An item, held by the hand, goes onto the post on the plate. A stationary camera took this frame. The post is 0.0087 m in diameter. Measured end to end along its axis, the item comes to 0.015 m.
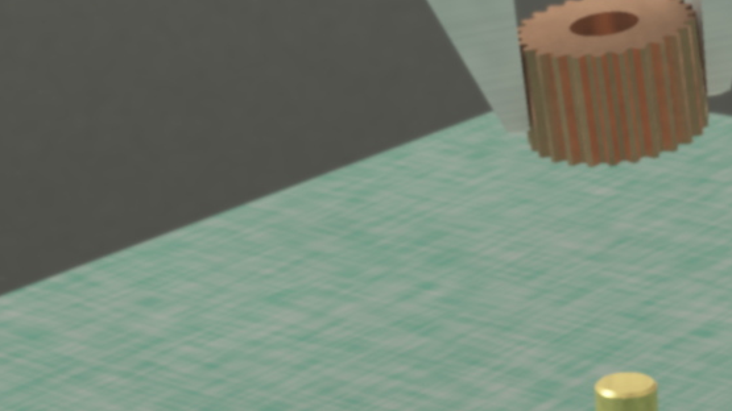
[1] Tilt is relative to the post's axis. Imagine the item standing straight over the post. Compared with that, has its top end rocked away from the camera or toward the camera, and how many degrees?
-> Toward the camera, 6 degrees.
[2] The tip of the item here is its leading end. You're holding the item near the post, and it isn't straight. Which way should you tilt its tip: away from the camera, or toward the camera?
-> toward
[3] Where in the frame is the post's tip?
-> [626, 382]
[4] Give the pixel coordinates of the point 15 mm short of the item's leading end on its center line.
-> [604, 24]
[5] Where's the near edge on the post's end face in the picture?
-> [626, 393]
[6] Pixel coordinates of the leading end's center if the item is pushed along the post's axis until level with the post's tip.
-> [626, 382]
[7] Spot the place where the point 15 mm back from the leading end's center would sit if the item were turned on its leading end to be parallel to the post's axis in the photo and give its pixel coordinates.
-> [615, 20]
